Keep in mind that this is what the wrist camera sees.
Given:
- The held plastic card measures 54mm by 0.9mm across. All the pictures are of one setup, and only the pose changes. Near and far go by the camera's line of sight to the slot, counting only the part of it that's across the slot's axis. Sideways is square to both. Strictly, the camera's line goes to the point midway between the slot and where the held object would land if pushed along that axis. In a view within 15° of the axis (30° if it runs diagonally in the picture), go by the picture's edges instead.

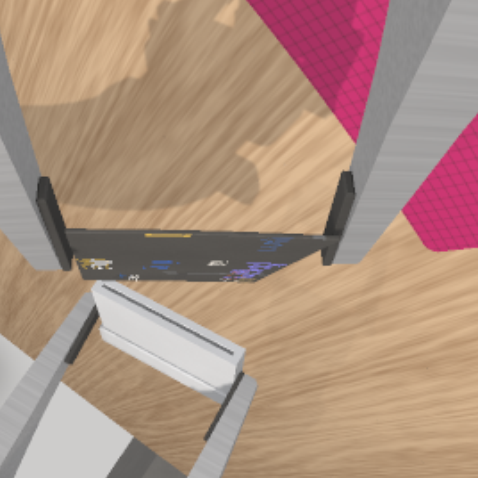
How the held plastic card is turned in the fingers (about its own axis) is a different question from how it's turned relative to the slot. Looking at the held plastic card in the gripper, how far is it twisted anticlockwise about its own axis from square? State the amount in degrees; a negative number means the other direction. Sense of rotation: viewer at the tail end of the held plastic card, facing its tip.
-1
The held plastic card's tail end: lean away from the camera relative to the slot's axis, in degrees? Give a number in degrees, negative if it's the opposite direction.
-21
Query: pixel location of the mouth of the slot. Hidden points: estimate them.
(166, 318)

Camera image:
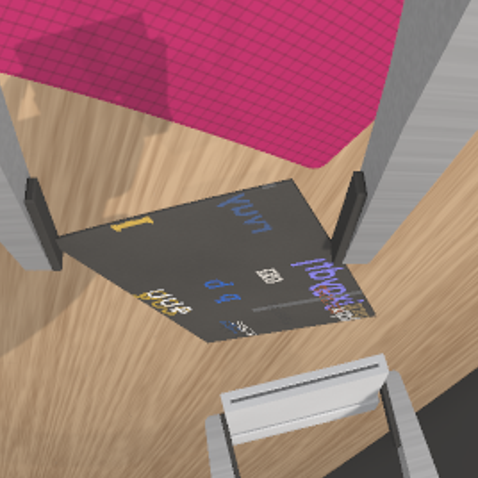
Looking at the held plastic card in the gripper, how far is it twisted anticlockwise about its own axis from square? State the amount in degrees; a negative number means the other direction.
+1
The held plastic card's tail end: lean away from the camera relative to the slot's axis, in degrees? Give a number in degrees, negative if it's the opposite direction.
-6
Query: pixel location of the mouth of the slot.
(305, 383)

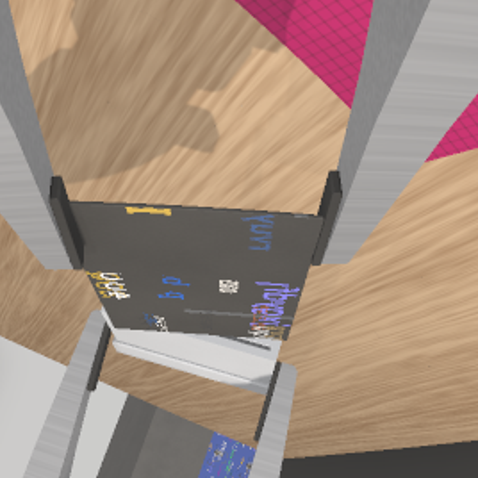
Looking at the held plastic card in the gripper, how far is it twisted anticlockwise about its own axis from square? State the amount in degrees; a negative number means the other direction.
-6
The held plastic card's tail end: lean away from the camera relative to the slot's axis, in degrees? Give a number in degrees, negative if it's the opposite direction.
0
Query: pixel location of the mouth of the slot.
(190, 325)

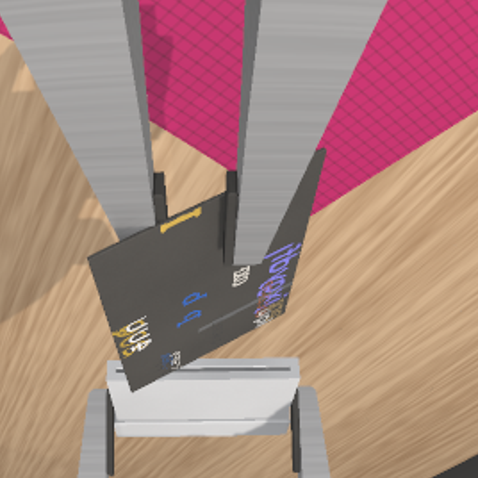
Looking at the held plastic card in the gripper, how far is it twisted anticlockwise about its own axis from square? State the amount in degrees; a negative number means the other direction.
+28
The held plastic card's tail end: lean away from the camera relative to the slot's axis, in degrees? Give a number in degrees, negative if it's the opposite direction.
-5
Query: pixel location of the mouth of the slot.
(203, 369)

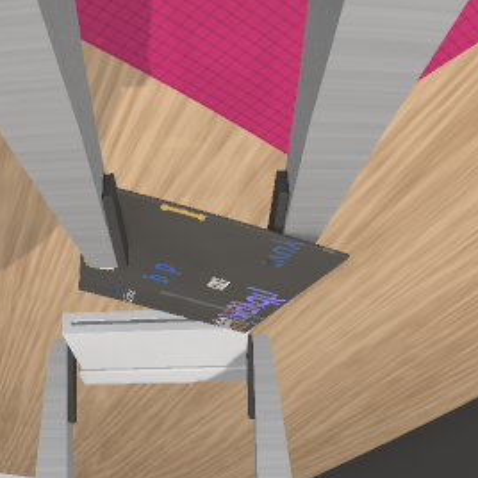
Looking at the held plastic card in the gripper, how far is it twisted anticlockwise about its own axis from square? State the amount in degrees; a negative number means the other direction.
-14
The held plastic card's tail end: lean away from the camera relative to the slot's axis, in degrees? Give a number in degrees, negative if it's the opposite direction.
-14
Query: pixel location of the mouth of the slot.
(154, 320)

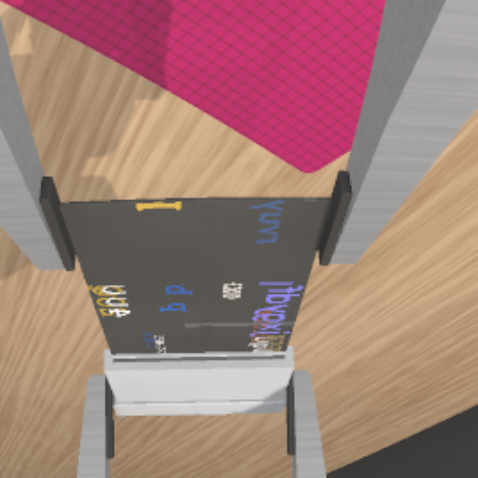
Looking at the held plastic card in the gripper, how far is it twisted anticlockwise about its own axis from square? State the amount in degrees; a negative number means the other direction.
0
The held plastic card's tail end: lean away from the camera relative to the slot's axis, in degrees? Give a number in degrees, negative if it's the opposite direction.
0
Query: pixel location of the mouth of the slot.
(198, 358)

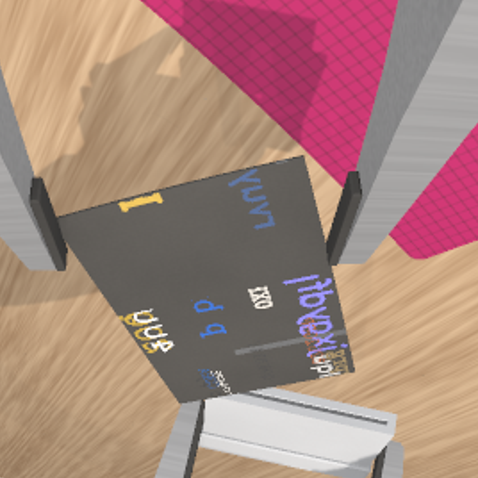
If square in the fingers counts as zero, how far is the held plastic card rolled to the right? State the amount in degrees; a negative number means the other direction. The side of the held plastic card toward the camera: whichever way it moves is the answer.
+1
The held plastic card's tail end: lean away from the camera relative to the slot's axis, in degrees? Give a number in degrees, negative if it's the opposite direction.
0
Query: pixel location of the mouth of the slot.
(302, 404)

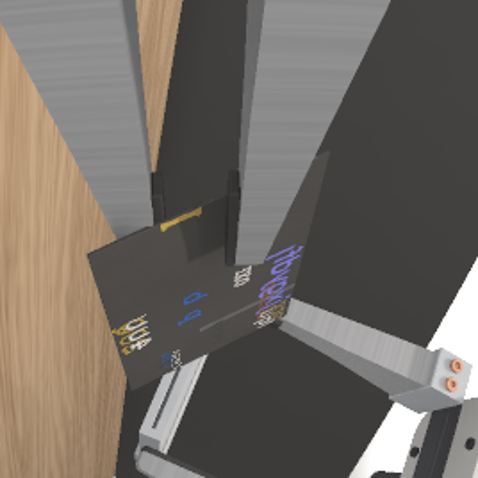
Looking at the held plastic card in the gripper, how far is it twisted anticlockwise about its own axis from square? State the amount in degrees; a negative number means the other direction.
+26
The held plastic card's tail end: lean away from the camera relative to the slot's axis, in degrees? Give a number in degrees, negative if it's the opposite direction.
+2
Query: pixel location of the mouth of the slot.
(186, 350)
